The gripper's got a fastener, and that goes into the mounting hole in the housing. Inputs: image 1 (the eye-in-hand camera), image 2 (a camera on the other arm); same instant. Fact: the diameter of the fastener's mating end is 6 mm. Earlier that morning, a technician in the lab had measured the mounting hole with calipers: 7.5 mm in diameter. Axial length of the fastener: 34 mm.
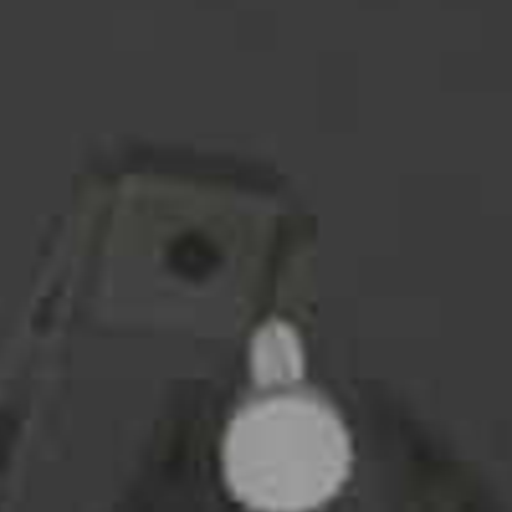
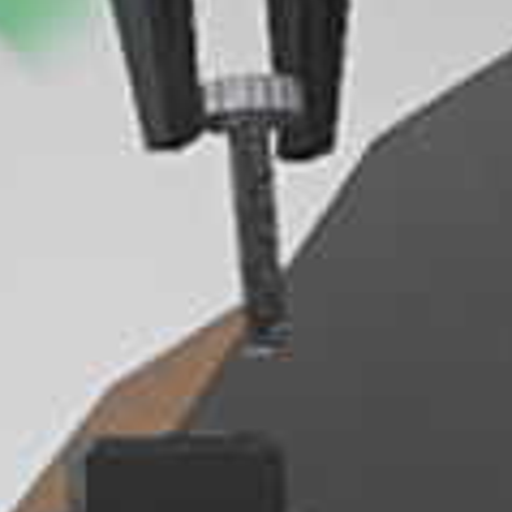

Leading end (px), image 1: (275, 342)
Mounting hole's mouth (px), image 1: (192, 256)
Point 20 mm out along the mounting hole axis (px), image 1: (194, 304)
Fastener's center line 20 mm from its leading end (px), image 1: (281, 403)
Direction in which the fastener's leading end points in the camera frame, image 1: [0.05, -0.45, 0.89]
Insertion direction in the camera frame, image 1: [0.02, -0.45, 0.90]
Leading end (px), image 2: (266, 354)
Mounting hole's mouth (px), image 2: (162, 434)
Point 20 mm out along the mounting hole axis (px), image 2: (156, 279)
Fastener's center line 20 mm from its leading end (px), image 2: (254, 197)
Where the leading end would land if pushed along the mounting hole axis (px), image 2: (268, 431)
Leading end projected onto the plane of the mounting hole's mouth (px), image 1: (270, 317)
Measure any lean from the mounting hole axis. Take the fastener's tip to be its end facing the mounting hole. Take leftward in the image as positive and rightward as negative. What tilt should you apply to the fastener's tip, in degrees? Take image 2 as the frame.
2°
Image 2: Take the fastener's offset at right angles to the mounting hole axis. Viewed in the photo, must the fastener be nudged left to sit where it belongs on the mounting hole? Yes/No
Yes
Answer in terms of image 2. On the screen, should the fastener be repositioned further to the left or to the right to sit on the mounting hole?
It should be repositioned further to the left.
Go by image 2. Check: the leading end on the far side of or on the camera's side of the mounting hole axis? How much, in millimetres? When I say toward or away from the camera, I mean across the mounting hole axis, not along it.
3.7 mm to the camera's side
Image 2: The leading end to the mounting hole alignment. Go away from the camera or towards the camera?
Away
